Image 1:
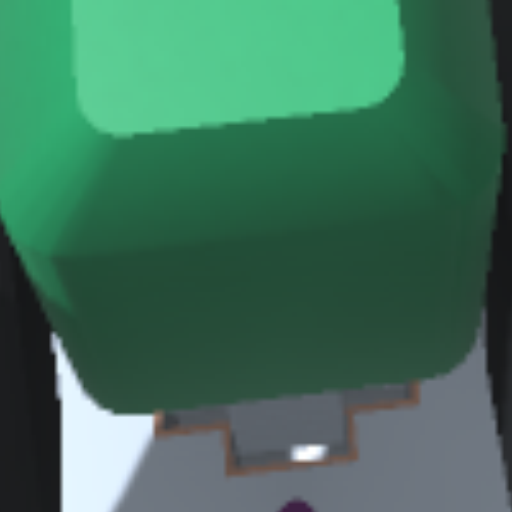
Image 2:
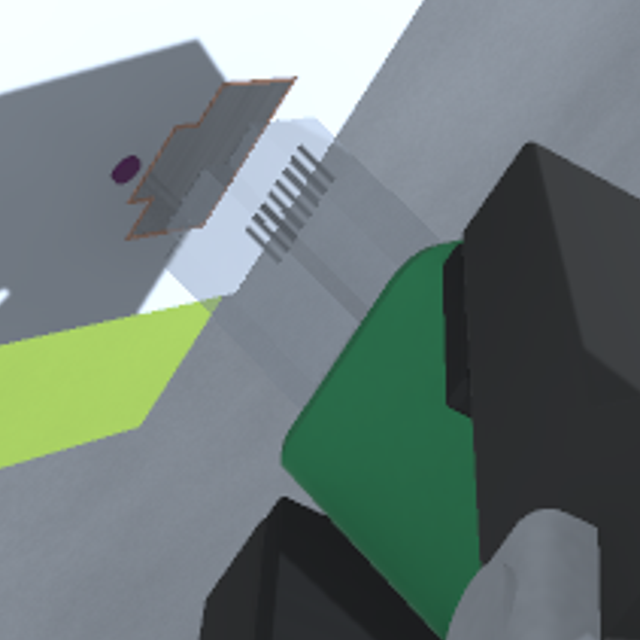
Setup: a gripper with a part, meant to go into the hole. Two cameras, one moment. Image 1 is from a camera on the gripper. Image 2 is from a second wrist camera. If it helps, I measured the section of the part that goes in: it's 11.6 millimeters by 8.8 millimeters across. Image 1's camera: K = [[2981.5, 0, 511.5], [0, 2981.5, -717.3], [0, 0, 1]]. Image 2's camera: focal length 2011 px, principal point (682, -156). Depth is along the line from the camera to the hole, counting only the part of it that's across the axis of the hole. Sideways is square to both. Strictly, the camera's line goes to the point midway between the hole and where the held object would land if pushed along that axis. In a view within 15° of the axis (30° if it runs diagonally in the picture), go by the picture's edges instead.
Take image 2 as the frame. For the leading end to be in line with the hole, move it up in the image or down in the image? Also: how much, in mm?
0 mm

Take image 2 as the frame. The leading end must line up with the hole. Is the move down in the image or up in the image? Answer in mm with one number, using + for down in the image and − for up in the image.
0

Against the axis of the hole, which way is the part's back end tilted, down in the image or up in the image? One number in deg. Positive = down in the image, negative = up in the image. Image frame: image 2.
0.4
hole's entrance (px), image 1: (281, 337)
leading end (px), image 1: (282, 330)
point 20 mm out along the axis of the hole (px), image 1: (264, 243)
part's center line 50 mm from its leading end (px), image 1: (238, 29)
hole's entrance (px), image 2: (212, 157)
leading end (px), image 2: (237, 187)
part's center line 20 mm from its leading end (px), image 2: (442, 396)
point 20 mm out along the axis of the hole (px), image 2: (415, 360)
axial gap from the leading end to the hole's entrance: 3 mm
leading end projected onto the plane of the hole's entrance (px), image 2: (209, 158)
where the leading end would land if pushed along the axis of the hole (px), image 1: (284, 342)
